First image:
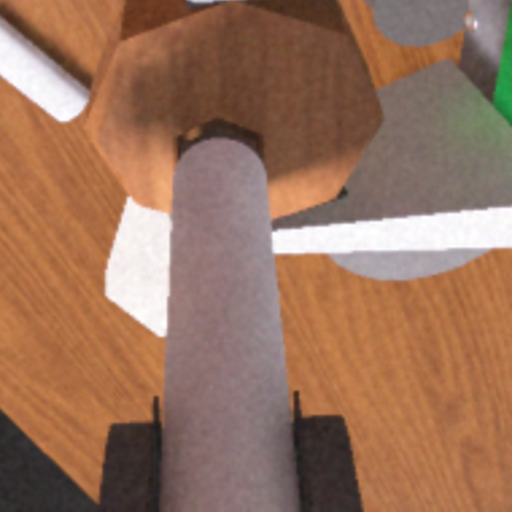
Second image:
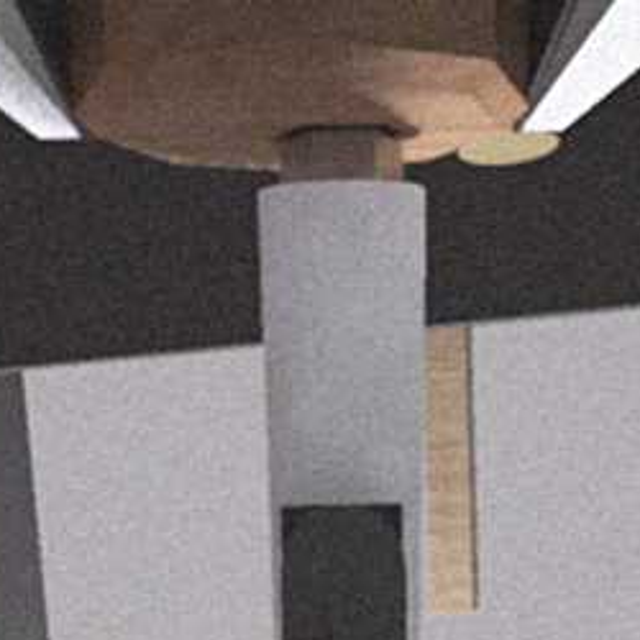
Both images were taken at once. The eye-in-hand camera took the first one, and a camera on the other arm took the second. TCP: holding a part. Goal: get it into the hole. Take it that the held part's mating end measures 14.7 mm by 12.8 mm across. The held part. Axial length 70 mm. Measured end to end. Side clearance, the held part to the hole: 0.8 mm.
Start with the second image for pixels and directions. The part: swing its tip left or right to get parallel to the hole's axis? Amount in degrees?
0°
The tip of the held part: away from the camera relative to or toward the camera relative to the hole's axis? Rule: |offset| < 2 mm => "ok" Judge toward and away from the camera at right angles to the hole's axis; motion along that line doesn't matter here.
ok
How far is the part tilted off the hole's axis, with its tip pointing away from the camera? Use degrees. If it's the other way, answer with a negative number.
0
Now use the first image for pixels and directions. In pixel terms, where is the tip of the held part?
[218, 157]
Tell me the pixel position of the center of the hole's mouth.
[218, 156]
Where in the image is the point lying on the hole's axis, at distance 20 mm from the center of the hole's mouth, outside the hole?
[222, 263]
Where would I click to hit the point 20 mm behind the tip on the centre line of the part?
[222, 264]
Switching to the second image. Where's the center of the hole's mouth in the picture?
[341, 139]
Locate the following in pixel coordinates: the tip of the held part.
[341, 140]
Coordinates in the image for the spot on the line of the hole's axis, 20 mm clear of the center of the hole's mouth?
[343, 316]
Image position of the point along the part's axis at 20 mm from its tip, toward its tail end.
[343, 317]
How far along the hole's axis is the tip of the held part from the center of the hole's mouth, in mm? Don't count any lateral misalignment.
0.1 mm
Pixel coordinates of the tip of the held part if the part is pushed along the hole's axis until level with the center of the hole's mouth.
[341, 139]
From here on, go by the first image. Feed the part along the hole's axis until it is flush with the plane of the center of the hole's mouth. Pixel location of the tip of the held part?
[218, 156]
